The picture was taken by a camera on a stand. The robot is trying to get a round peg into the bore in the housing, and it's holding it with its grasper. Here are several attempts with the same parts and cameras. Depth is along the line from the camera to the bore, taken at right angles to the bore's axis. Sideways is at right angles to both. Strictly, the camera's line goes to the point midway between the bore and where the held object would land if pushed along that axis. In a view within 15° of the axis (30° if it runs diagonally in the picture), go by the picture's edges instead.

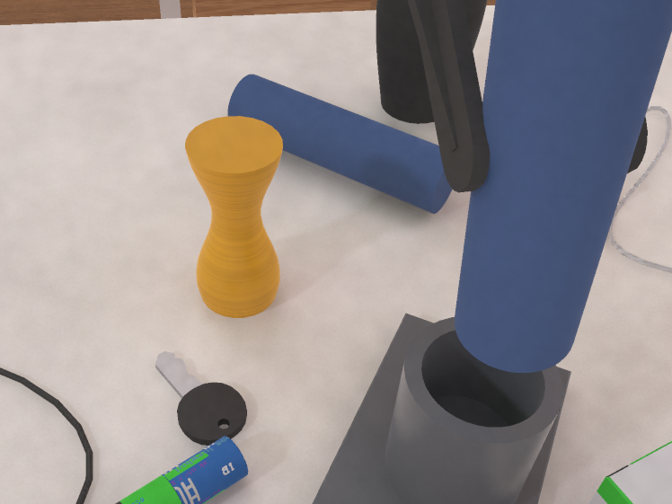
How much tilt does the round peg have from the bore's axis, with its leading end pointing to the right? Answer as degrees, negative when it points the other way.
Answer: 4.7
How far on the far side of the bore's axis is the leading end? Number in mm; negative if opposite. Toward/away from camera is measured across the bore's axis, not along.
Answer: -5.0
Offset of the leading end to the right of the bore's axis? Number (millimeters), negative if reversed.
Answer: 3.2
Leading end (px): (513, 325)
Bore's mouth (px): (482, 374)

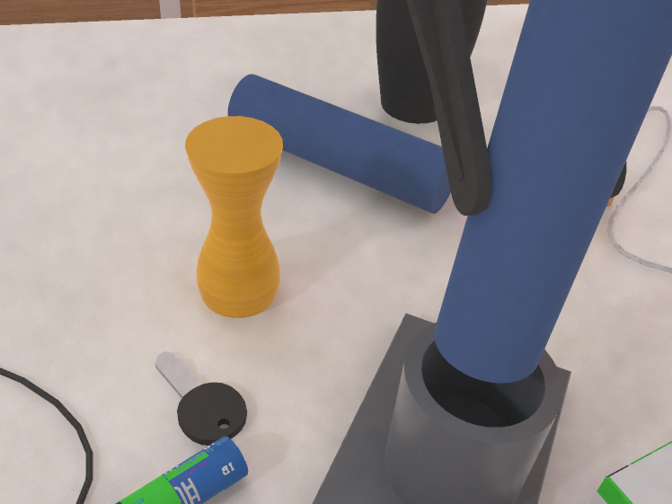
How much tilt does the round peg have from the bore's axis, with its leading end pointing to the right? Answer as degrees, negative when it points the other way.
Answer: -1.2
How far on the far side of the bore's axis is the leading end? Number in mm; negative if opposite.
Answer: 3.1
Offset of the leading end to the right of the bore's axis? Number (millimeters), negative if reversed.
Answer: -1.7
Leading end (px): (486, 342)
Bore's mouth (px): (482, 374)

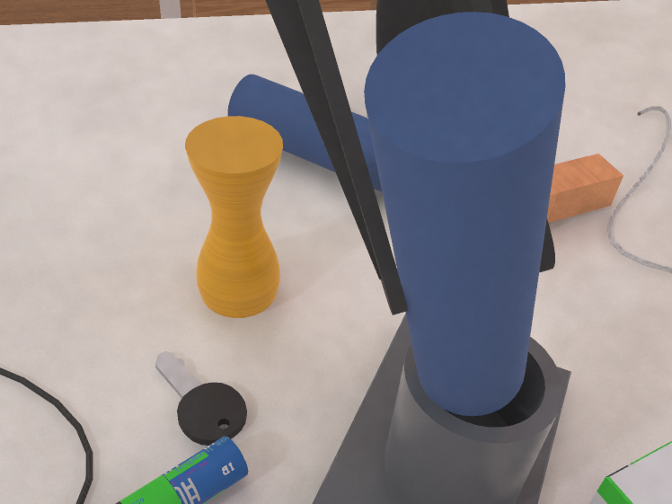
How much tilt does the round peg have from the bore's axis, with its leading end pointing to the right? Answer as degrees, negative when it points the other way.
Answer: 6.5
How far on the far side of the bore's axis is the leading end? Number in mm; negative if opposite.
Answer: -2.4
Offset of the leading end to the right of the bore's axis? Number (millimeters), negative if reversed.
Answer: -4.0
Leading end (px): (470, 364)
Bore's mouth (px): (482, 374)

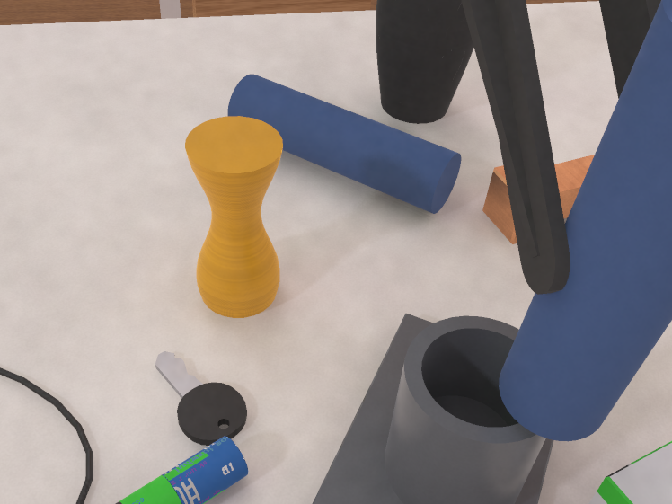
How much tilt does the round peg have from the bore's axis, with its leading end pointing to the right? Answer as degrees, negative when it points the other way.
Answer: -2.1
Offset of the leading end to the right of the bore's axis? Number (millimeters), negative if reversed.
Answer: 18.5
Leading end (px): (552, 393)
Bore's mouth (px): (482, 374)

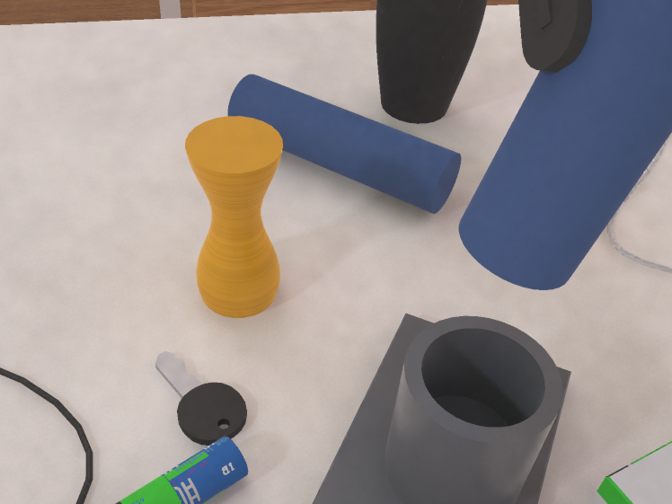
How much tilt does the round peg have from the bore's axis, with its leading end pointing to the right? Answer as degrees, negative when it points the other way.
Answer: -11.2
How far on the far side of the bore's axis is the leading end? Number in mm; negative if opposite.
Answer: 3.3
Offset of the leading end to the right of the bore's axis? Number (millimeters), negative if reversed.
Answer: -2.3
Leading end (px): (515, 247)
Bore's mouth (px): (482, 374)

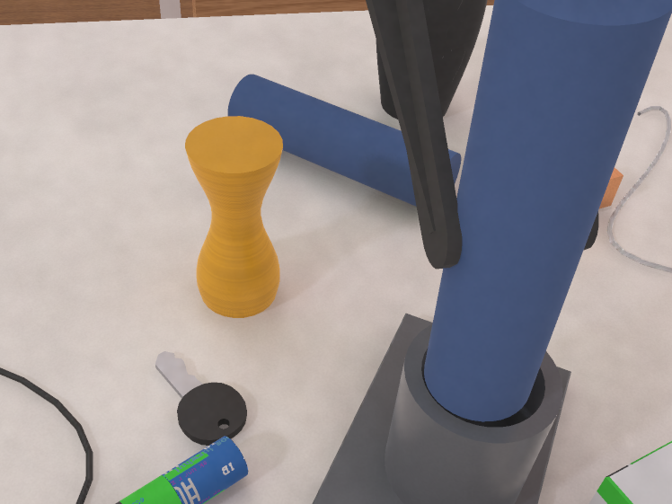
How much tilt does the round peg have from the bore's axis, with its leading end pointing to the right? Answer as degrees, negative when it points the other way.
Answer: 1.6
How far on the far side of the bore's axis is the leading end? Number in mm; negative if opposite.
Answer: -3.2
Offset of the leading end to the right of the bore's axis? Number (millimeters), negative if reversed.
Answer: -1.3
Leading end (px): (477, 376)
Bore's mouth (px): (482, 374)

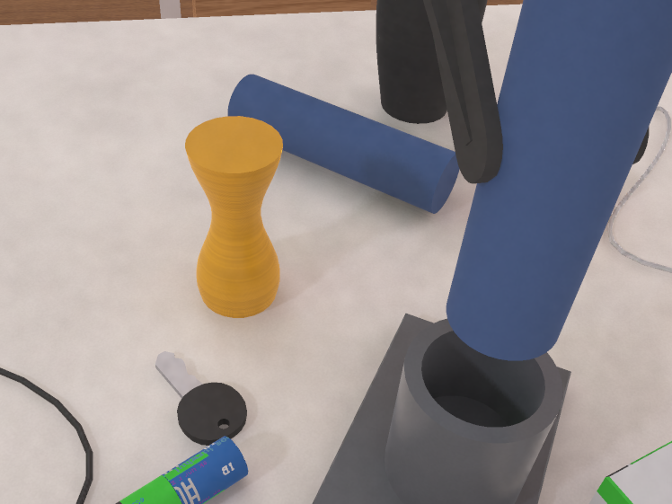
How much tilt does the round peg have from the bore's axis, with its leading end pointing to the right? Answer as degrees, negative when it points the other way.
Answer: 0.0
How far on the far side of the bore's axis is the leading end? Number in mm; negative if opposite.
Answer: 0.0
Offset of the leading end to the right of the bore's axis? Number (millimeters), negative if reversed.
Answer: 0.0
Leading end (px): (502, 316)
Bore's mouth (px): (482, 374)

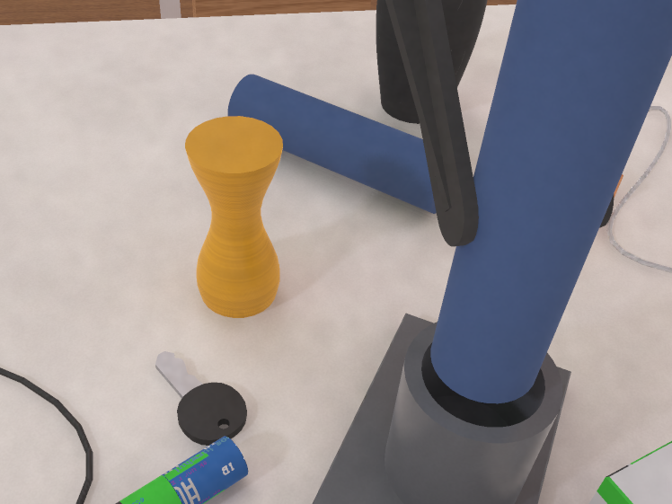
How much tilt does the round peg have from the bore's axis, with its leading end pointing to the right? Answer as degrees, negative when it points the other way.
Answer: 0.0
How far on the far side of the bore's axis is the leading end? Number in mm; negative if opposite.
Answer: 0.2
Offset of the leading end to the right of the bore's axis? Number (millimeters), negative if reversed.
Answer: -1.1
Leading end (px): (483, 359)
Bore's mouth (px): (482, 374)
